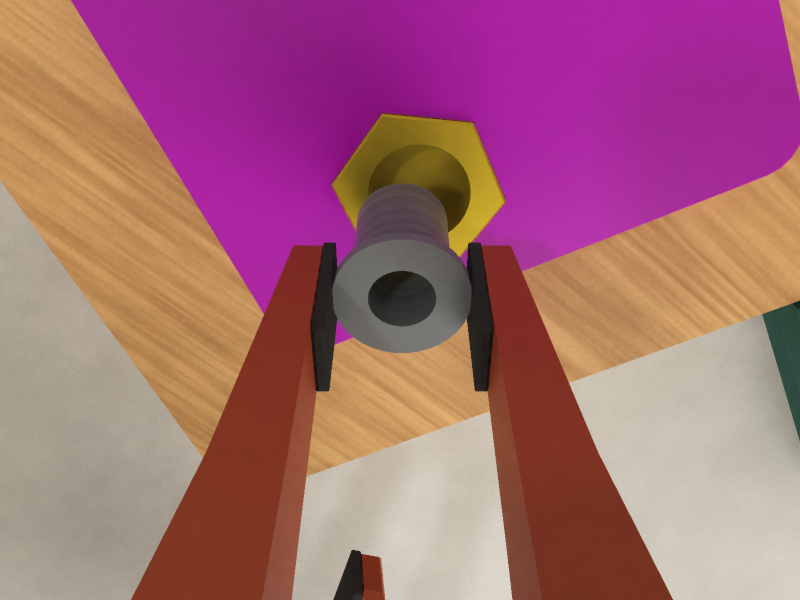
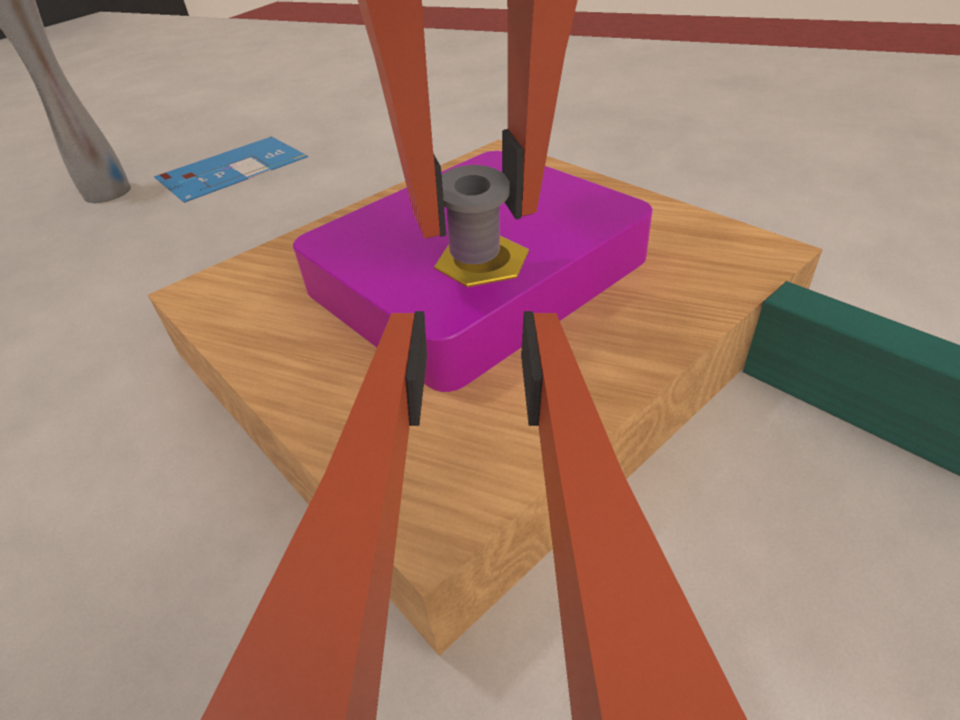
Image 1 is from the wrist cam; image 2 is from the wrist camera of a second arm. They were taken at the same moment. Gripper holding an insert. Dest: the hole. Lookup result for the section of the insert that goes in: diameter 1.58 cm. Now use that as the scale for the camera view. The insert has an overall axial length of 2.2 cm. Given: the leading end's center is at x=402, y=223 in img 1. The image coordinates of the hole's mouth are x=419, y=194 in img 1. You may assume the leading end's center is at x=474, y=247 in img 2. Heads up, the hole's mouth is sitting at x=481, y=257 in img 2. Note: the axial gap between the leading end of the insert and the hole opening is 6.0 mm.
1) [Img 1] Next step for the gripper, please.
Swing the insert's rear end 8 deg toward the viewer, pivoting on its leading end. Move the insert 3.2 mm to the right and 3.1 mm toward the viewer. Then guide it straight in.
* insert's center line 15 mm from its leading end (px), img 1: x=402, y=271
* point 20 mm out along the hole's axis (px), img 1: x=421, y=239
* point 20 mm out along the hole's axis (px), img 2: x=477, y=200
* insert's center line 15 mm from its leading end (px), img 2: x=473, y=207
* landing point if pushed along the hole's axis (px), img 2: x=475, y=264
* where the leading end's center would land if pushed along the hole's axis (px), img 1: x=402, y=210
